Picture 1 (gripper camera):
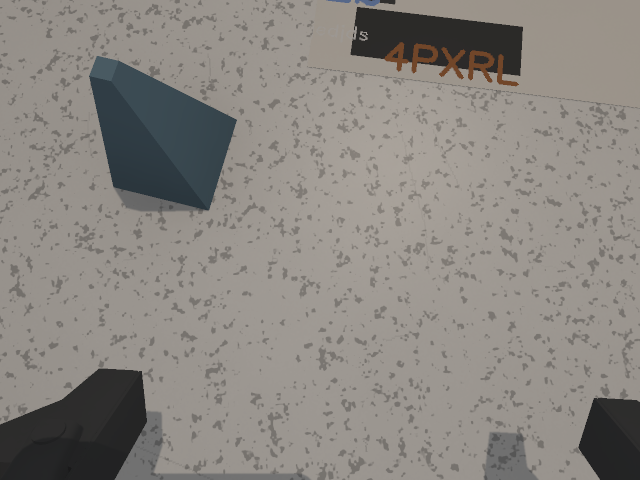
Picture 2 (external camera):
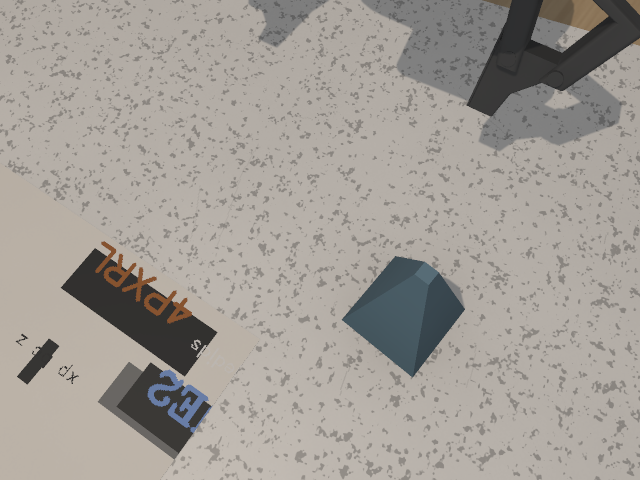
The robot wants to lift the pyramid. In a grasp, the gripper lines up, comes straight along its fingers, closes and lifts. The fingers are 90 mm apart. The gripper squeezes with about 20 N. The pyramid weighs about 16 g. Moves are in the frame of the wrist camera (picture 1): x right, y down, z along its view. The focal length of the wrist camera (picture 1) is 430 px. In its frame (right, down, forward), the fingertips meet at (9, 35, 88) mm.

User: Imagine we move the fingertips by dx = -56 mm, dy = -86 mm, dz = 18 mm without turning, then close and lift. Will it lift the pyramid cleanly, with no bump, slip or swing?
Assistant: No.

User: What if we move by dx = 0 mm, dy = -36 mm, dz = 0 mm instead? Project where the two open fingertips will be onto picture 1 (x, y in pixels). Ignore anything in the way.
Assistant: (144, 222) and (585, 246)

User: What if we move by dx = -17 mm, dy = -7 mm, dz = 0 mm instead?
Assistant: (61, 360) and (501, 386)

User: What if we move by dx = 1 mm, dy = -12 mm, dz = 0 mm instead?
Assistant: (147, 337) and (588, 363)
